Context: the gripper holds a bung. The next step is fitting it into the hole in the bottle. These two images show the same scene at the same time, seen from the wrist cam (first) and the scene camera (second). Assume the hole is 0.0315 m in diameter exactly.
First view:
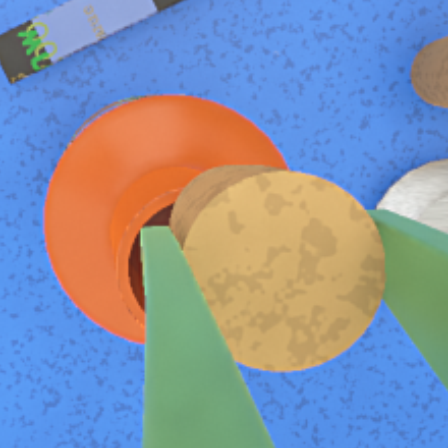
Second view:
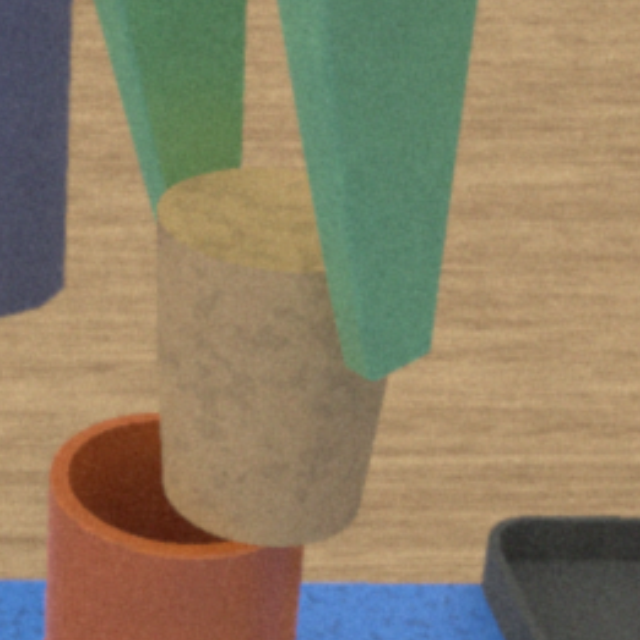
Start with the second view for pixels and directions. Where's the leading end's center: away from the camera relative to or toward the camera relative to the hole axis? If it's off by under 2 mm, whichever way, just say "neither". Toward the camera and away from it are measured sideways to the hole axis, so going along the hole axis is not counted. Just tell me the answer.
neither
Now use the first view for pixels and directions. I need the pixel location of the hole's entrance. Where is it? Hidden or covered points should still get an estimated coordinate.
(199, 268)
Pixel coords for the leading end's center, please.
(232, 226)
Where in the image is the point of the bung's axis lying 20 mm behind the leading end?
(252, 244)
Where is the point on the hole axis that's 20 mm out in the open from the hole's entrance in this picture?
(214, 292)
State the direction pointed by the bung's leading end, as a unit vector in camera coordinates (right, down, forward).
[0.04, -0.09, 1.00]
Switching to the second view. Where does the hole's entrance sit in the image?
(177, 478)
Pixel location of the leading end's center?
(260, 488)
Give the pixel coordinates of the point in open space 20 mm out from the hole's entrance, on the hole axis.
(184, 357)
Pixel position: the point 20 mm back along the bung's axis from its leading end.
(270, 365)
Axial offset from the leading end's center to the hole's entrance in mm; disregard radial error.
0.2 mm
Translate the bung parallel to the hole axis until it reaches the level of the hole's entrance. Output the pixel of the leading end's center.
(260, 489)
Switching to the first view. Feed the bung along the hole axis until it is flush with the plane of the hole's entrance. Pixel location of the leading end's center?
(232, 226)
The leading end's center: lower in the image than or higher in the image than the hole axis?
Higher
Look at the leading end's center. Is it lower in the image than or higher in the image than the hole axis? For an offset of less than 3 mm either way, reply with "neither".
Higher
